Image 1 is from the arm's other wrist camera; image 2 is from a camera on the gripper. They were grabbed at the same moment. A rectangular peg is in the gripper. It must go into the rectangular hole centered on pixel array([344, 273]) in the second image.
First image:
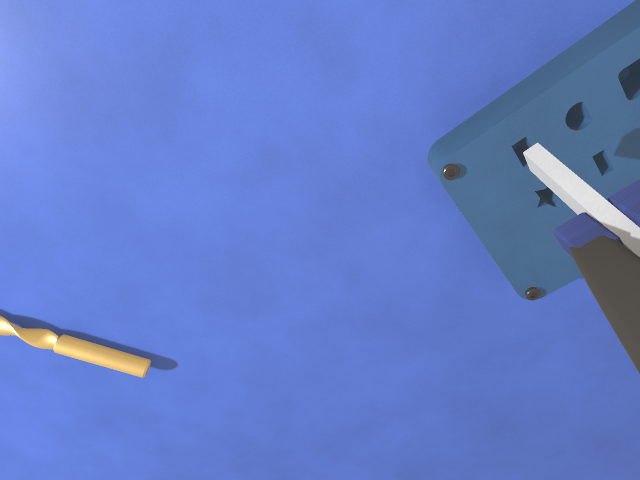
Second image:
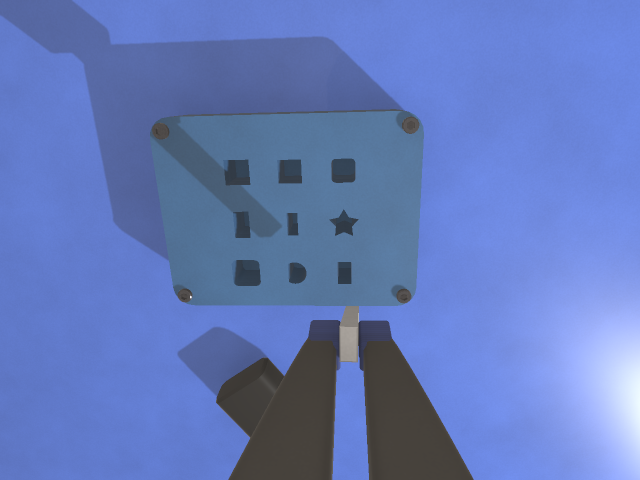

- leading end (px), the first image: [533, 156]
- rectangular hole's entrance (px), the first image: [524, 152]
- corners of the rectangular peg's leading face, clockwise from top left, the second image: [345, 305], [359, 305], [359, 330], [346, 330]
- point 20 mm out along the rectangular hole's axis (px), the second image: [344, 293]
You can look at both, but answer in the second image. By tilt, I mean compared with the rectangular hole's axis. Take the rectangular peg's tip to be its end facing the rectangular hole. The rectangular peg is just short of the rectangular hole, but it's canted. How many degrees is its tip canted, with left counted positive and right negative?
-2°
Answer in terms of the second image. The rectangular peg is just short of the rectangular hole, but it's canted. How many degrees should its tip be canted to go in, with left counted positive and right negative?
+2°
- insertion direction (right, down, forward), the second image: [0.06, -0.32, 0.95]
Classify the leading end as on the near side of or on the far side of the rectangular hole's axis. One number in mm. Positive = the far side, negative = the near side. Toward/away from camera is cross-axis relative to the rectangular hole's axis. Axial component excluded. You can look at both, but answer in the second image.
+9.3
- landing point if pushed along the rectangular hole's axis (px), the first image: [505, 138]
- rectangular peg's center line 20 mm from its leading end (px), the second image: [351, 326]
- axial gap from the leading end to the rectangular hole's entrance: 23.5 mm
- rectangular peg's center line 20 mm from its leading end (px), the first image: [573, 191]
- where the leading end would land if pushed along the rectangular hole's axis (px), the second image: [352, 291]
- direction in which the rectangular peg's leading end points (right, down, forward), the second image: [0.10, 0.05, 0.99]
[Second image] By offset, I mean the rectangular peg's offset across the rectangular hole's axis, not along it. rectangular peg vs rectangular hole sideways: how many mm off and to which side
3.4 mm, right
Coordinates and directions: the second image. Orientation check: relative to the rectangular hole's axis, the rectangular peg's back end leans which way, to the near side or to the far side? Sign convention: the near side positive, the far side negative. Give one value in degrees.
+21
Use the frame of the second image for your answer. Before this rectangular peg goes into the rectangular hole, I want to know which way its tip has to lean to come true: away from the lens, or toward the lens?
Toward the lens
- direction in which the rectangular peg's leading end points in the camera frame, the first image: [-0.24, -0.67, 0.70]
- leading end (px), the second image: [352, 318]
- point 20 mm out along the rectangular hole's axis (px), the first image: [549, 168]
